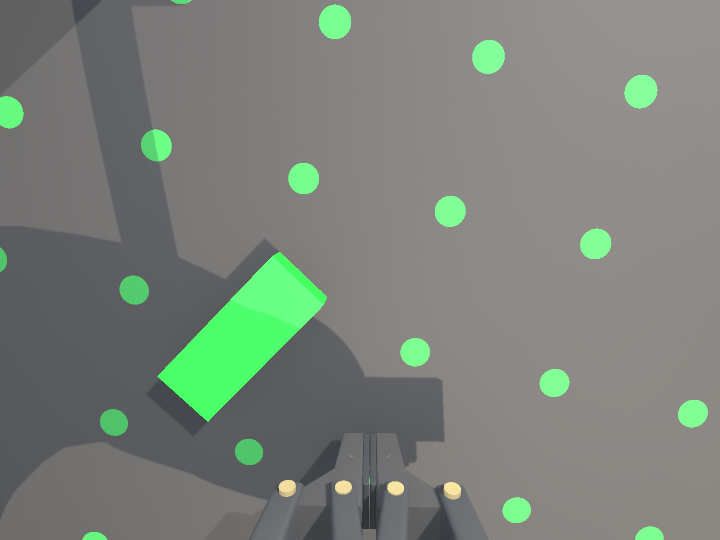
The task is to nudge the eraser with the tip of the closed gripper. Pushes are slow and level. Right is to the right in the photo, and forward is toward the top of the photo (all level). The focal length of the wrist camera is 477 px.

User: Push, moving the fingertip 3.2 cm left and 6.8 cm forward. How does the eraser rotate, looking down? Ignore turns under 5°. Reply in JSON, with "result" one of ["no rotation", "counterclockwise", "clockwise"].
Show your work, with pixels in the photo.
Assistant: The push goes from (369, 454) to (265, 247).
In the photo, it goes mostly up.
The center of mass is at (244, 335).
The push's line passes right of the center of mass.
Pushing up, right of the center of mass, turns it counterclockwise.
Answer: {"result": "counterclockwise"}
